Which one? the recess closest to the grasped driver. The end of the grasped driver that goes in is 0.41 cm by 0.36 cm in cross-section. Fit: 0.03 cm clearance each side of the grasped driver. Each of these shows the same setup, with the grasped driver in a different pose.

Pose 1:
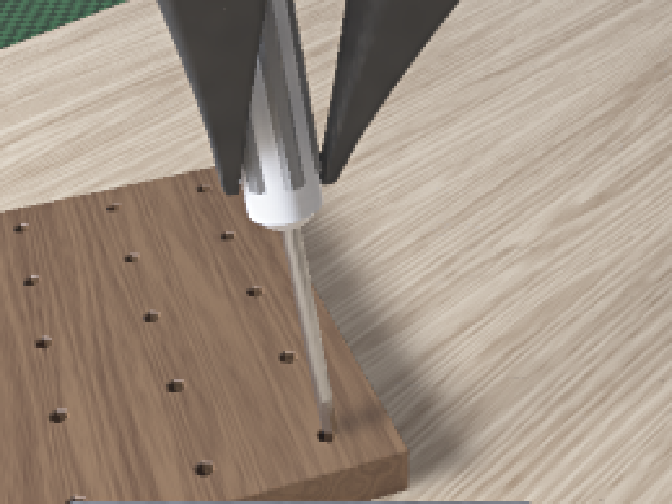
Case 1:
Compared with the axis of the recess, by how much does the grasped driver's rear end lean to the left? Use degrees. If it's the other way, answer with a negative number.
+6

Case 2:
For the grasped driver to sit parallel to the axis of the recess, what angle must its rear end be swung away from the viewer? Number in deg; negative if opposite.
-4

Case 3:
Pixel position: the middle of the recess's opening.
(326, 434)

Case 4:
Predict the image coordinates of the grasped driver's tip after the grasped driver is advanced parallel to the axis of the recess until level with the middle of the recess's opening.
(329, 431)

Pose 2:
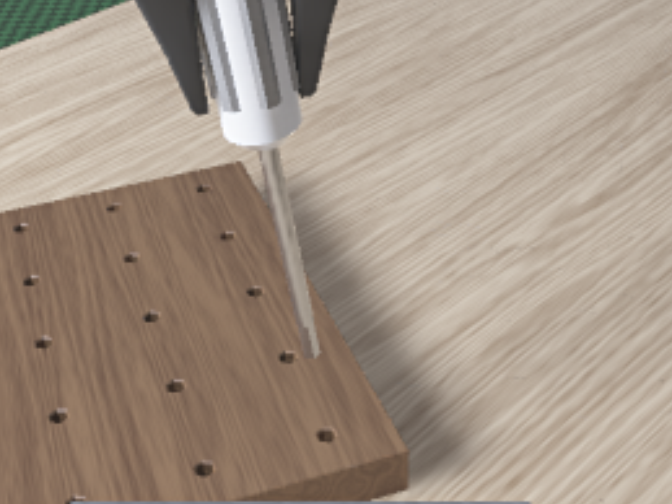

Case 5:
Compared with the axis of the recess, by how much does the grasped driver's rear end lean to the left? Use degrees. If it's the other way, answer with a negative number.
+6

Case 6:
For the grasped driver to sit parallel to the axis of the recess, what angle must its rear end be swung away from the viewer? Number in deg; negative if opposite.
+1

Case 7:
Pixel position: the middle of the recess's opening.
(326, 434)

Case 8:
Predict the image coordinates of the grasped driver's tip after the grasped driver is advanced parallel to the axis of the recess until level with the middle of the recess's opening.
(315, 407)

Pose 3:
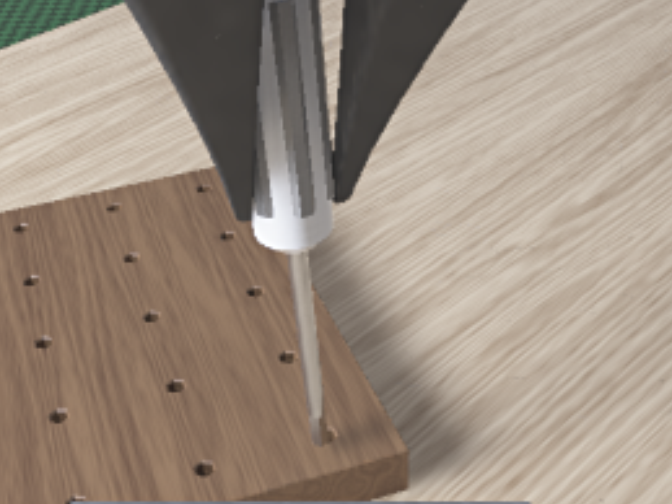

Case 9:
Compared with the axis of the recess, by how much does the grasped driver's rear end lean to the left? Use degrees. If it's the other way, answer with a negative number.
+2

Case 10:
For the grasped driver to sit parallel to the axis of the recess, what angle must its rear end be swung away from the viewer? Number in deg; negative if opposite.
0

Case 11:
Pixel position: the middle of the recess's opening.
(326, 434)

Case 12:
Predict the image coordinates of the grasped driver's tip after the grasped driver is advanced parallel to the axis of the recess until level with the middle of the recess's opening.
(320, 449)

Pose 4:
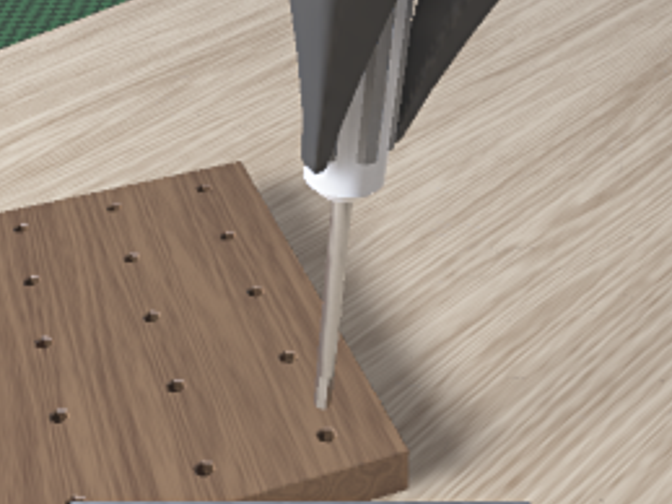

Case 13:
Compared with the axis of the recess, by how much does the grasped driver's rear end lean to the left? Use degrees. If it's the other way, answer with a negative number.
-6

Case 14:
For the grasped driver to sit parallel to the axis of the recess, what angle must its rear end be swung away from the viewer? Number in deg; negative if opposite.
+1

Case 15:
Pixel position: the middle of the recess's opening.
(326, 434)

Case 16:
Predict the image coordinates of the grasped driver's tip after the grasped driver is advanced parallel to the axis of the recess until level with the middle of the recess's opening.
(324, 438)

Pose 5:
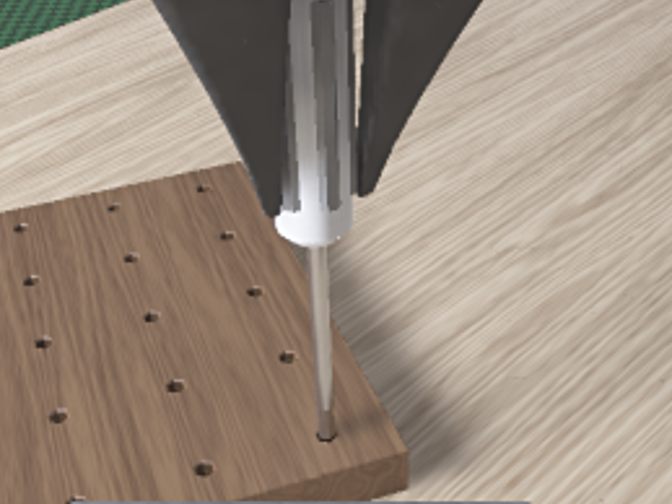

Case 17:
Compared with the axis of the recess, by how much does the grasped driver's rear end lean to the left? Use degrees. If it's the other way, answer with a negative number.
0

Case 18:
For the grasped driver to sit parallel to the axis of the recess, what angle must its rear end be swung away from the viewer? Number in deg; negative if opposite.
0

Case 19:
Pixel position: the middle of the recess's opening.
(326, 434)

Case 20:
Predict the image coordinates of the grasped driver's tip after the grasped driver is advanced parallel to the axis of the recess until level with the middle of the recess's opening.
(326, 434)

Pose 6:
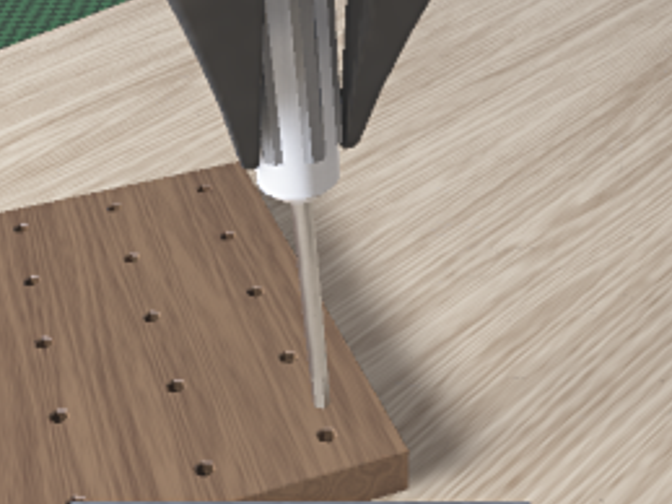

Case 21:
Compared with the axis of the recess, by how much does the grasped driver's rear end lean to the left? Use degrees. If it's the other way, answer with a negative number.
+2

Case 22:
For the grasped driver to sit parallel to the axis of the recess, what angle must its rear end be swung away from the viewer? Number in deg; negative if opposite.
+2

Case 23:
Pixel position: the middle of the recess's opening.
(326, 434)

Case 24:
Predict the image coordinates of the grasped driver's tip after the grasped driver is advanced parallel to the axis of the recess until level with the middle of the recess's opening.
(324, 444)

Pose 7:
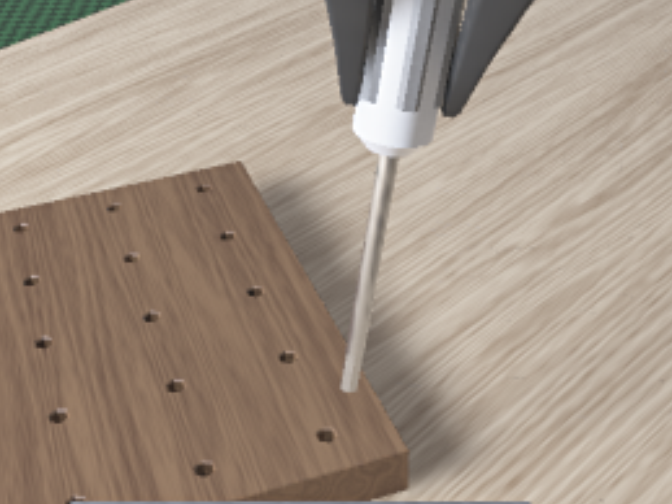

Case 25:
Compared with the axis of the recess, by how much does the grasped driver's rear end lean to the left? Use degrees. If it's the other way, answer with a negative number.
-10

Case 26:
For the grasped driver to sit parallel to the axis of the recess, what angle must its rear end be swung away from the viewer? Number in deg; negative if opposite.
-7

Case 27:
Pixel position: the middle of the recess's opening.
(326, 434)

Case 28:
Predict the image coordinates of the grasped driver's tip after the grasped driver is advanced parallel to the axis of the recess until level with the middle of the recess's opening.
(350, 441)

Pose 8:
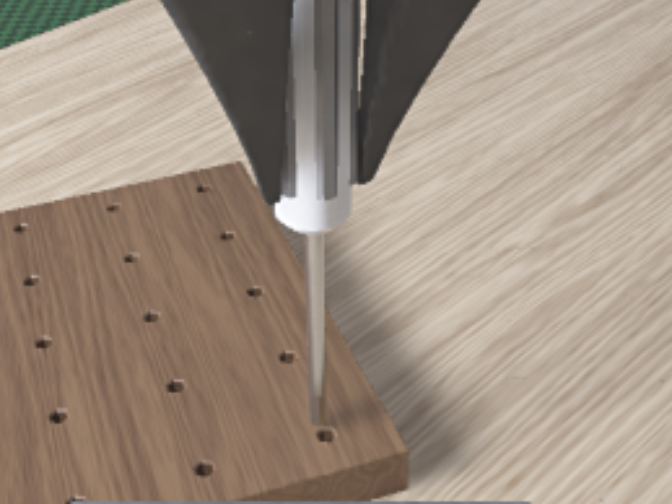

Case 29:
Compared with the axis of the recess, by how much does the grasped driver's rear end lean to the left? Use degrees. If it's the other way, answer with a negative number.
-2

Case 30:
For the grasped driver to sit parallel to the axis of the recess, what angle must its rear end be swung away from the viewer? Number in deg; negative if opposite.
+1

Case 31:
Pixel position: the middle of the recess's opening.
(326, 434)

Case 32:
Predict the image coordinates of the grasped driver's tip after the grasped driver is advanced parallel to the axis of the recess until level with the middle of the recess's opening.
(317, 426)
